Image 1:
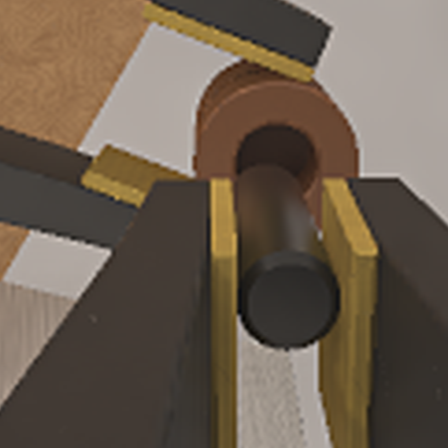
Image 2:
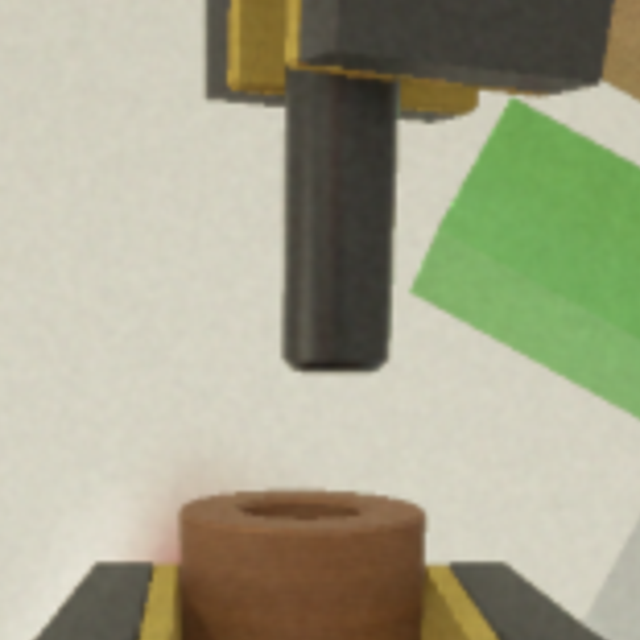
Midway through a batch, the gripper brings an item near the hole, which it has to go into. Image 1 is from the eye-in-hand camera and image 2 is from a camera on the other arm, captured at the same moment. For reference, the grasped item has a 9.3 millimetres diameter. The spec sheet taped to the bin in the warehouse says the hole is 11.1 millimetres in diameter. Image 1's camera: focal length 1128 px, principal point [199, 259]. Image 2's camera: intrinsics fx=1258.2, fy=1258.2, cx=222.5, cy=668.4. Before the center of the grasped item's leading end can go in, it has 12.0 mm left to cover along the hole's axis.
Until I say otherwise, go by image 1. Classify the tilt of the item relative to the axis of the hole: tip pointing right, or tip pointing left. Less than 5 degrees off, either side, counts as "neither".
neither
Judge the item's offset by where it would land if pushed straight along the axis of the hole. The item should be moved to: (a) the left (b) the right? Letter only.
b
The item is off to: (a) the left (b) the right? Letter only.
a
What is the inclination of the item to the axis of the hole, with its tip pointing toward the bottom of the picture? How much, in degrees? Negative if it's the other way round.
0
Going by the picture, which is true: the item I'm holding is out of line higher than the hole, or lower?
lower
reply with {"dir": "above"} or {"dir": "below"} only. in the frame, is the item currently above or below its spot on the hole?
{"dir": "below"}
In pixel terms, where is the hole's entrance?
[276, 165]
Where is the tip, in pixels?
[265, 200]
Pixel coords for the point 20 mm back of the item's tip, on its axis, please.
[275, 242]
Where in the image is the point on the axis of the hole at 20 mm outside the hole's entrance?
[287, 199]
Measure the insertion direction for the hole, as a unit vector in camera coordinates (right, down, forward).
[0.01, -0.27, 0.96]
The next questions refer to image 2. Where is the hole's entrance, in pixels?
[302, 507]
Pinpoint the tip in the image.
[335, 371]
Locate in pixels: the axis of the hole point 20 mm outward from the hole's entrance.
[306, 272]
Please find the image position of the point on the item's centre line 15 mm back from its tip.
[339, 183]
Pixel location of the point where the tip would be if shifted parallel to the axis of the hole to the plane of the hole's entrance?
[331, 509]
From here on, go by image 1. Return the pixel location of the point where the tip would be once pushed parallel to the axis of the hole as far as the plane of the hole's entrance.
[260, 180]
